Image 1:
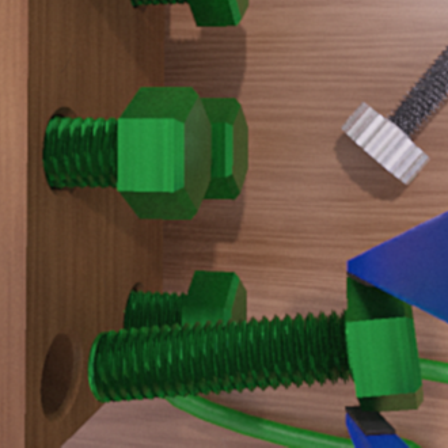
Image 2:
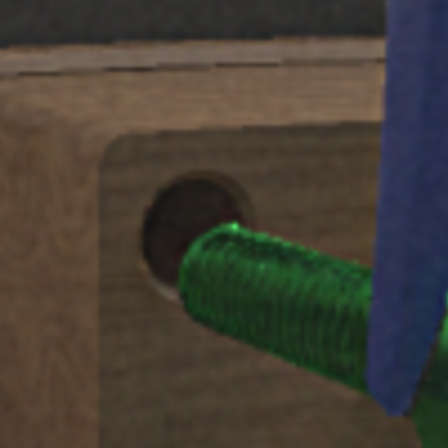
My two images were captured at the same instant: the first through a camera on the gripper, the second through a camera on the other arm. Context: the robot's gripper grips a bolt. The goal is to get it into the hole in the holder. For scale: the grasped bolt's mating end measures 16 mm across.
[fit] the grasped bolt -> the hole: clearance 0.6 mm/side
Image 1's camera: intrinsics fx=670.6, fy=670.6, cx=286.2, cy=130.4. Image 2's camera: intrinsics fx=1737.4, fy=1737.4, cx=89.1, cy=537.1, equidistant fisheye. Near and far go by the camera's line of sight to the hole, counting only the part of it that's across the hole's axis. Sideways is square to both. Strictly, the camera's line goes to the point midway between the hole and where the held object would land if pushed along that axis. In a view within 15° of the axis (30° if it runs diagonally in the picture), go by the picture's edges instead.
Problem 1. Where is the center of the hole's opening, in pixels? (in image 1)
[63, 373]
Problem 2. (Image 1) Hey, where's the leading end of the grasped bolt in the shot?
[101, 366]
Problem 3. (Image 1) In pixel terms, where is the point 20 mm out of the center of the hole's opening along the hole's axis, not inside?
[150, 378]
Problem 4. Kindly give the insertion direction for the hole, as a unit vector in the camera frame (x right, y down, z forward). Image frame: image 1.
[-0.99, -0.01, 0.14]
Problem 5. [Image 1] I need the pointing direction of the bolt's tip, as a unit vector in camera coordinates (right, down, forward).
[-0.98, 0.13, 0.13]
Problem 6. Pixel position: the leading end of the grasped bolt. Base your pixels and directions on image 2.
[220, 276]
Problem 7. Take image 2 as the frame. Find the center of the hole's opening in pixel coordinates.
[198, 236]
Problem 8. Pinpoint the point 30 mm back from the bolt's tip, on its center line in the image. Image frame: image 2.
[349, 323]
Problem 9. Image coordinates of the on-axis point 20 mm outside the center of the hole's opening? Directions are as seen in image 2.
[261, 265]
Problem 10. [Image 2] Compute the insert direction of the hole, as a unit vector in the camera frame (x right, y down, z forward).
[-0.39, -0.35, 0.86]
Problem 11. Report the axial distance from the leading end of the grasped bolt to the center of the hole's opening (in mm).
7 mm
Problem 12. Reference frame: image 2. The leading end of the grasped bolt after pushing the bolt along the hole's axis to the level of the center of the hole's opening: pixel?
[199, 266]
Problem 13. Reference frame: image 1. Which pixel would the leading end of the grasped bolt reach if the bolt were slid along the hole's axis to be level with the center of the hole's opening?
[72, 365]
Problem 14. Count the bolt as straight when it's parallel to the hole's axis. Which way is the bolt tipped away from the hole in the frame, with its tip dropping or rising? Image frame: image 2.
dropping
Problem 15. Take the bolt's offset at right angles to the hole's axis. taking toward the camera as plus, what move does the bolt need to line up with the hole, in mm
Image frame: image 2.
+2 mm
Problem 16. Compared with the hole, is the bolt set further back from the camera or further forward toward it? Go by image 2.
Further back
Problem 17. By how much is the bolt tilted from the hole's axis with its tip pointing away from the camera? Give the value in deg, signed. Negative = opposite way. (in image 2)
-7
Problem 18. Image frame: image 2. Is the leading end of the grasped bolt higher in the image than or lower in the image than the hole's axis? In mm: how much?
Lower, 4 mm
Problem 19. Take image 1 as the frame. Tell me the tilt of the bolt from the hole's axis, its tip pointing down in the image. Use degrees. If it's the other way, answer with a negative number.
7
